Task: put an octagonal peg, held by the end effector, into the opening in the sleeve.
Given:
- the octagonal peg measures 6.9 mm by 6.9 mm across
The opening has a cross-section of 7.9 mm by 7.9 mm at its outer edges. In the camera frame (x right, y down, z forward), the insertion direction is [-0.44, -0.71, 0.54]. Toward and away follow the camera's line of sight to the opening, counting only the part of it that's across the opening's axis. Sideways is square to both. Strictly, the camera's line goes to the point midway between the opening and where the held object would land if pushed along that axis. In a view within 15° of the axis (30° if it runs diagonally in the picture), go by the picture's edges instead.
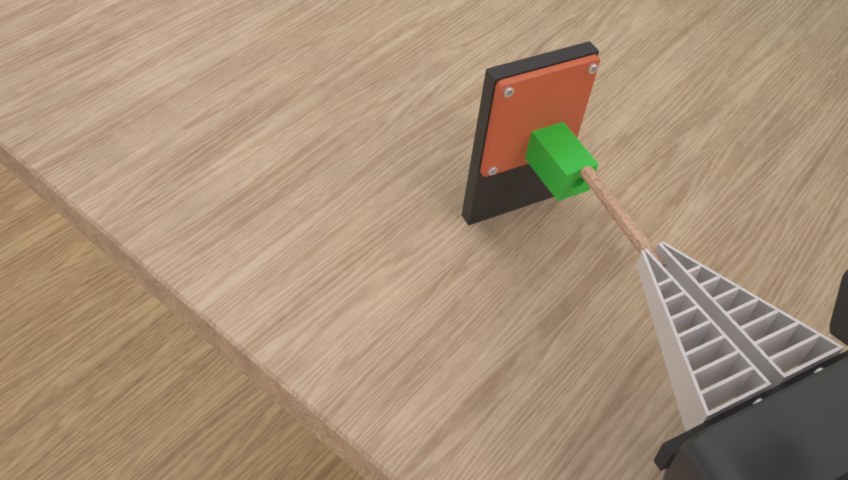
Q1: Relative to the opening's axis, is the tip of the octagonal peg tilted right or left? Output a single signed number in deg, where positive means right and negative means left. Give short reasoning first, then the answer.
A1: Tip at [585, 169]
50 mm back along its center line: [635, 236]
If it were straight, that would be at [638, 233]
The difference has a component of 3.5 px left
At about 1.95 px/mm, that's 3.5 / 1.95 = 1.8 mm
Its rear end leans asin(1.8 / 50) = 2° that way, so its tip points right
Final answer: +2
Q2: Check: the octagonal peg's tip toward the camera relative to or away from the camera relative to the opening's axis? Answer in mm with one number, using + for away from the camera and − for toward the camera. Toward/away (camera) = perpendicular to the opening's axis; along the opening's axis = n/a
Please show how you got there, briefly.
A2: Tip at [585, 169], opening at [578, 183]
Gap along the axis ≈ 1.8 mm
Pushed straight in, it lands at [583, 167]
Its miss has a component of 8.8 px toward the camera
Scale that way ≈ 0.9 px/mm
Offset = 8.8 / 0.9 = 9.8 mm
Final answer: -9.8
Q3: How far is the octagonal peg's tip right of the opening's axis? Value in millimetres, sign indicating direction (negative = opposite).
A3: +7.5
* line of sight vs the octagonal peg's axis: 60 degrees
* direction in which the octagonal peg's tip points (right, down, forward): [-0.42, -0.74, 0.53]
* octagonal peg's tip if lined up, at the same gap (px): [580, 185]
